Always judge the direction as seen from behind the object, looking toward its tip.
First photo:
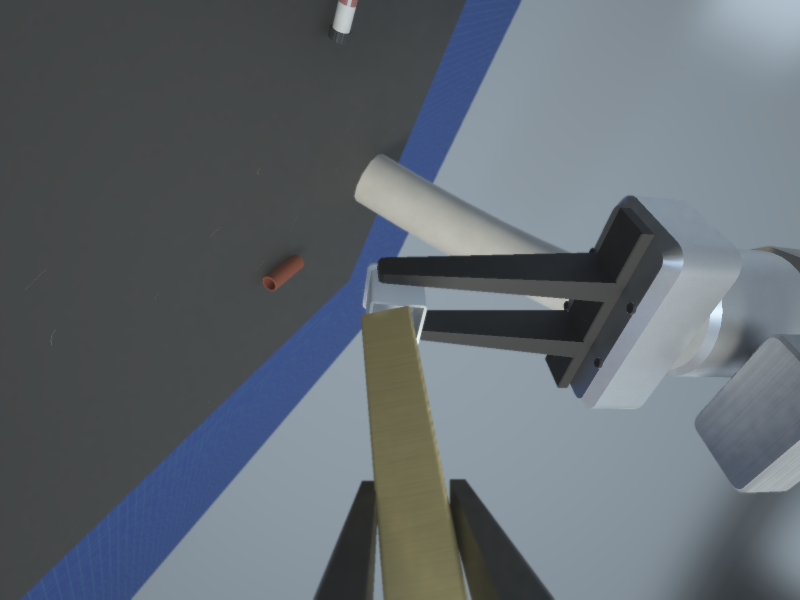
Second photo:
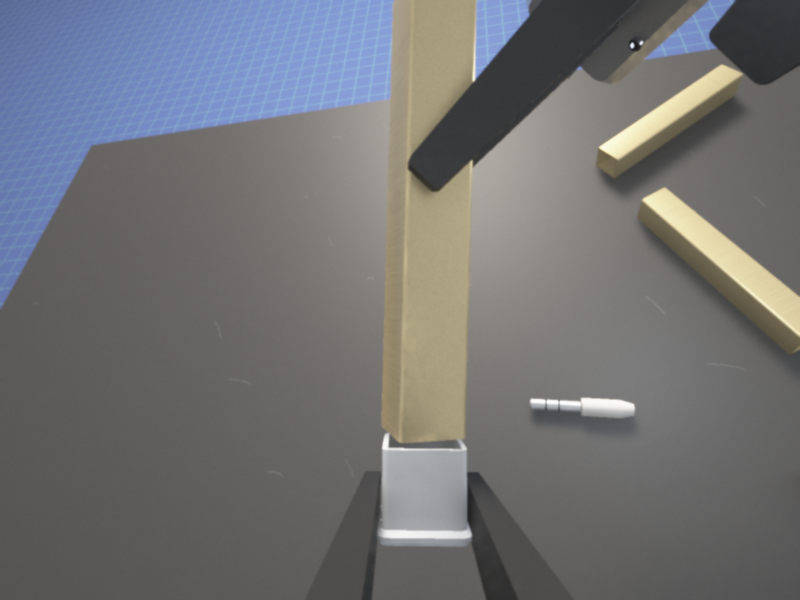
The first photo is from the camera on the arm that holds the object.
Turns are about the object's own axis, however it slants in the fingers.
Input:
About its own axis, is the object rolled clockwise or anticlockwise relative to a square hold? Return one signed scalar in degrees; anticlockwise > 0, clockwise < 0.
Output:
10
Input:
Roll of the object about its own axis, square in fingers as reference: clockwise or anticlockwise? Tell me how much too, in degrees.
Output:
anticlockwise, 10 degrees
